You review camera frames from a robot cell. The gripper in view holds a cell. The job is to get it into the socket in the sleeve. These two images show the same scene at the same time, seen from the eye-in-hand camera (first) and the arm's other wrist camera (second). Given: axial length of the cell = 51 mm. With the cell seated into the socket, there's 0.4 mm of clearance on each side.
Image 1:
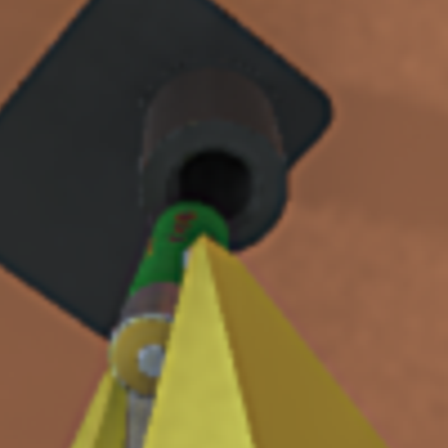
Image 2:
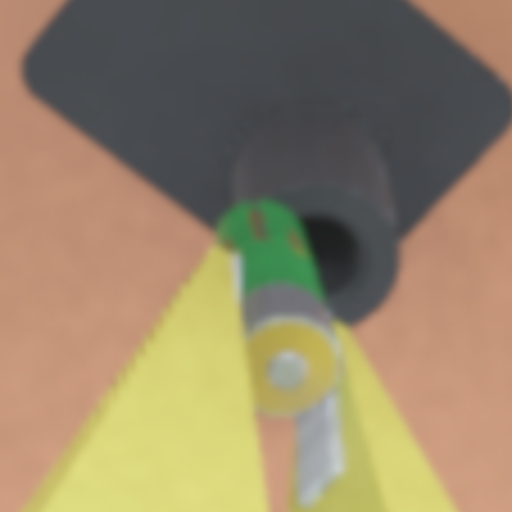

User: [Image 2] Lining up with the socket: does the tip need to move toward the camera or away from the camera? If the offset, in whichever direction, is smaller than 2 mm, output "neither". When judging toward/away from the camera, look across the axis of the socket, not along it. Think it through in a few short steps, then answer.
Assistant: Image 2: tip at [258, 241], socket at [315, 262]
Image 1: tip at [191, 237], socket at [214, 190]
Let g be the gap along the axis, d the offset away from image 2's camera, and s the offset to the right in image 2
s ≈ -9.1 mm
In image 2 it looks -4.0 mm out along the axis: 0.45 g + 0.89 d + 0.04 s = -4.0
In image 1 it looks -5.0 mm across the axis (right is positive): 1.0 d + 0.03 s = -5.0
Solving: g = 1.3 mm, d = -4.7 mm
=> Away
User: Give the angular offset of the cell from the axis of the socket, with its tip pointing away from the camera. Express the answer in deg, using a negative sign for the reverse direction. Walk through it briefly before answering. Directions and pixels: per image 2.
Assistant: If it were straight, the cell would be seen about 26° from end-on
It's seen about 19° from end-on
Its tail end leans 26 - 19 = 7° toward the camera, so its tip points away from the camera
=> 7
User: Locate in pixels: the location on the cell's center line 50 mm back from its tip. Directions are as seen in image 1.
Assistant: [155, 358]
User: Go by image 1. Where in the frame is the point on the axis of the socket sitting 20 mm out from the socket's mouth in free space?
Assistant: [217, 236]
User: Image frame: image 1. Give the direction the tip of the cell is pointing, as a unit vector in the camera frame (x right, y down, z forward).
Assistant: [0.12, -0.28, 0.95]
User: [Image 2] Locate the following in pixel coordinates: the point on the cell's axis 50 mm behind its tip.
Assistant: [286, 369]
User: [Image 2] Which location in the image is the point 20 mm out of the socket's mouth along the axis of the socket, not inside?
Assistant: [319, 322]
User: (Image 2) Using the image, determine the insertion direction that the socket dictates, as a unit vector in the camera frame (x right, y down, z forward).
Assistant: [0.00, -0.35, 0.94]
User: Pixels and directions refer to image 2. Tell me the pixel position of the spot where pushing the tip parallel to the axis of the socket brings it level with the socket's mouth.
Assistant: [258, 238]
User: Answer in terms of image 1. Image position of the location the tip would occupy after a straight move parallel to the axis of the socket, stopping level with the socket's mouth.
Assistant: [191, 235]
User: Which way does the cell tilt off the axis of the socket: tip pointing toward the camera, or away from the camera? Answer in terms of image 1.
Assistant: Away
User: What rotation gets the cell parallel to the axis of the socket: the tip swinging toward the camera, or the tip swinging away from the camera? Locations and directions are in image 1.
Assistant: Toward
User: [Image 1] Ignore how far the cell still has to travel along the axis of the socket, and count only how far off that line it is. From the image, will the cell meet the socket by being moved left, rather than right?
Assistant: No
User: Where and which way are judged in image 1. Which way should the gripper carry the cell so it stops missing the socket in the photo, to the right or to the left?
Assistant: It should carry it to the right.
